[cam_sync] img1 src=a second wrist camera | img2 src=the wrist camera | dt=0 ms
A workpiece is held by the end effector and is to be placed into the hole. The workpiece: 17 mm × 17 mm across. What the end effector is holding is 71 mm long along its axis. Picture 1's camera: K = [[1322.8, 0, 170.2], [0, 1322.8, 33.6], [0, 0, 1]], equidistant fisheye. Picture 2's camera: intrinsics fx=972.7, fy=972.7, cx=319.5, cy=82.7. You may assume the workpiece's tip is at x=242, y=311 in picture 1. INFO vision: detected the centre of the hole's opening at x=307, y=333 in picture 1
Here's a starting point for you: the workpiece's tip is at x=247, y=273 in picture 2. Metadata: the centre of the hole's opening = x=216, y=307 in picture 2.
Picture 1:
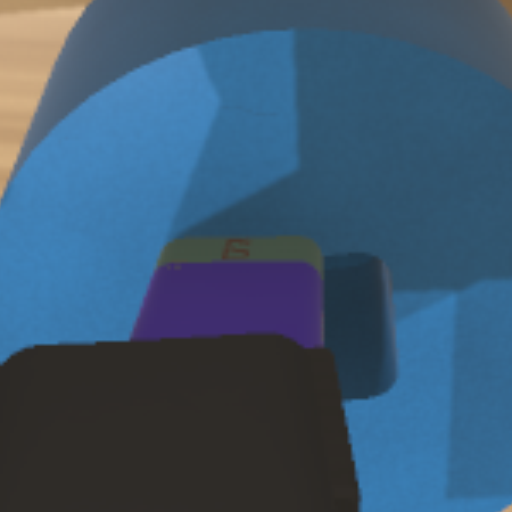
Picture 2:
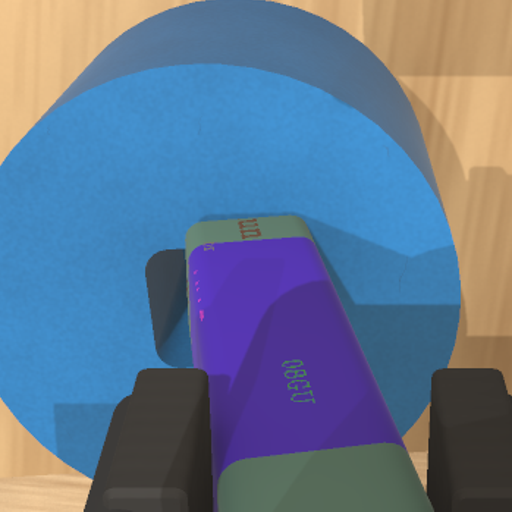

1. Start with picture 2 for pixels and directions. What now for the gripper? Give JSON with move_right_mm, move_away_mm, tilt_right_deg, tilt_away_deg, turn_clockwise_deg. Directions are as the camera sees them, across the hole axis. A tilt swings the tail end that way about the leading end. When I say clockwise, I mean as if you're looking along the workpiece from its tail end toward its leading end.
{"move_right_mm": -3.5, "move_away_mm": 7.6, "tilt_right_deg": -10, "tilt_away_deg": 4, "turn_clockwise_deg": -4}
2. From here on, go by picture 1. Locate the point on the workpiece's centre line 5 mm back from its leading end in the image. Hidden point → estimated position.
x=239, y=329
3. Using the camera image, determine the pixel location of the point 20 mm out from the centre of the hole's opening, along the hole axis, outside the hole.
x=311, y=446
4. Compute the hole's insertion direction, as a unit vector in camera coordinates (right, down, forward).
[0.07, -0.35, 0.93]
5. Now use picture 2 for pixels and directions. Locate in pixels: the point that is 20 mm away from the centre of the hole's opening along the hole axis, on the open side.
x=198, y=386
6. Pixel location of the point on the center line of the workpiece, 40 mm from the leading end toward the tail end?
x=292, y=443
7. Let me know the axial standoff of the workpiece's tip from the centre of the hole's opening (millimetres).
3 mm
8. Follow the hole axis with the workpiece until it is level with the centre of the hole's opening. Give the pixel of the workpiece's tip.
x=249, y=264
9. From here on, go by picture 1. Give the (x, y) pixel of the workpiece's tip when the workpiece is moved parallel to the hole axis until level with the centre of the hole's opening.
x=243, y=297
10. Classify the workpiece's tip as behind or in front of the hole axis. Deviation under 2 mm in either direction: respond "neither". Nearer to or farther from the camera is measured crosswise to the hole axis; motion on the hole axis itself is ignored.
In front
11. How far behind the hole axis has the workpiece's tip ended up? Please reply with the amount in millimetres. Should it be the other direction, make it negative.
-5
